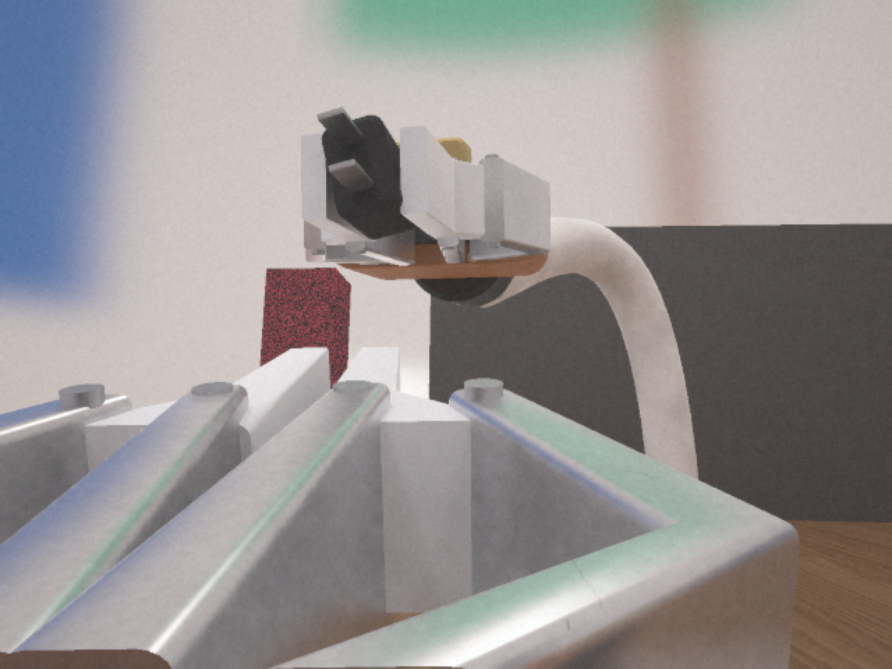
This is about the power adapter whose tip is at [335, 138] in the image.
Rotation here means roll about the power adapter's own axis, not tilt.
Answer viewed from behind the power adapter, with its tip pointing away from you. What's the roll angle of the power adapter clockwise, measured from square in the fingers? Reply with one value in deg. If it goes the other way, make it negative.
13
